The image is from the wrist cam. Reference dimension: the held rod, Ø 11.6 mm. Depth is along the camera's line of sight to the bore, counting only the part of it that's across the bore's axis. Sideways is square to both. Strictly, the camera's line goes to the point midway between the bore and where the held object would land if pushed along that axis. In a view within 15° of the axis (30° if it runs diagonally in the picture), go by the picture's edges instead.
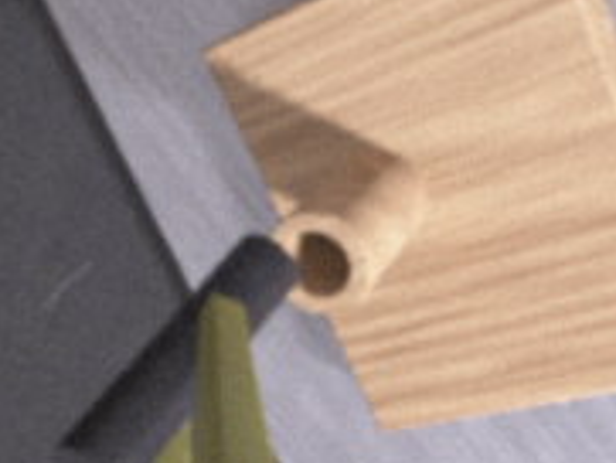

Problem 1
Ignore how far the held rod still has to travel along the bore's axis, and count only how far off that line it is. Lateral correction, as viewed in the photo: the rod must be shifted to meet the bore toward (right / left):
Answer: Right
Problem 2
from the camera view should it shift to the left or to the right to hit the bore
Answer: to the right
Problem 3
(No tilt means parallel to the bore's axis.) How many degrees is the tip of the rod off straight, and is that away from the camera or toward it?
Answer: 17°, toward the camera
